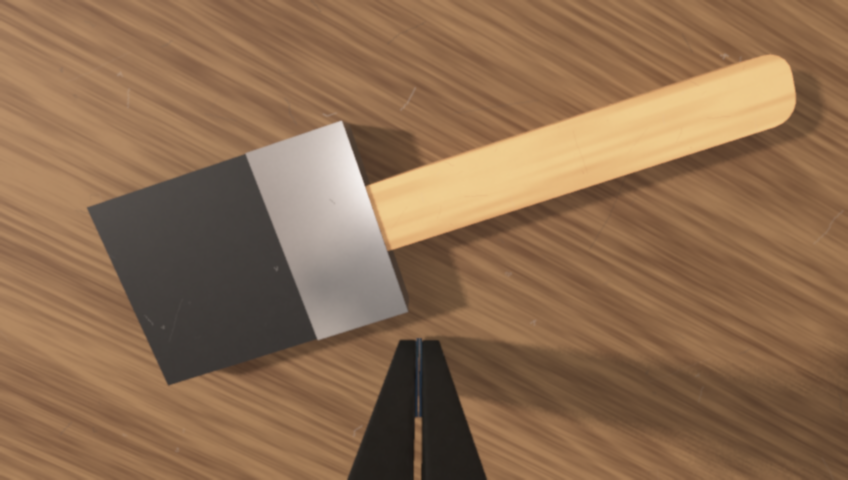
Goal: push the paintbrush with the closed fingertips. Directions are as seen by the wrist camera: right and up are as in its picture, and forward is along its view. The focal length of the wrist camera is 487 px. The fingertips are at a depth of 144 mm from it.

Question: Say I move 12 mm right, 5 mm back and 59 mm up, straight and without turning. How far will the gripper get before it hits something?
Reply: About 12 mm

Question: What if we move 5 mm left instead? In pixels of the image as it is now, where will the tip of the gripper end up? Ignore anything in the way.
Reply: (400, 365)
